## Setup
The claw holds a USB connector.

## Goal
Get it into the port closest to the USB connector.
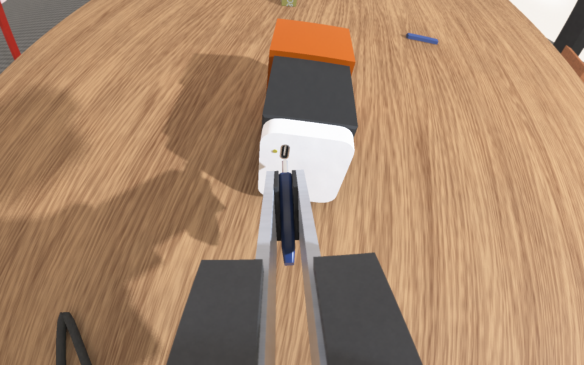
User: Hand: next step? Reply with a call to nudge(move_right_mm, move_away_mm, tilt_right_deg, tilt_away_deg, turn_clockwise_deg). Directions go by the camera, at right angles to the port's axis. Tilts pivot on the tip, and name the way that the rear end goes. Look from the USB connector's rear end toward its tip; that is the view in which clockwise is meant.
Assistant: nudge(-0.5, -0.7, -7, -14, 6)
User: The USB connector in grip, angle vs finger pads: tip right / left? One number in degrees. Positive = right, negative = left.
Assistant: 0
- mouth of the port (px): [284, 151]
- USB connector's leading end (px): [284, 163]
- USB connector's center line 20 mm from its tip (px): [286, 208]
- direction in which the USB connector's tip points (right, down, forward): [-0.05, -0.93, 0.36]
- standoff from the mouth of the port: 5.9 mm
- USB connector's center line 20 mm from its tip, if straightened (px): [281, 203]
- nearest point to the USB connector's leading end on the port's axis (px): [283, 162]
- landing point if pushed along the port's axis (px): [285, 153]
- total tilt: 15°
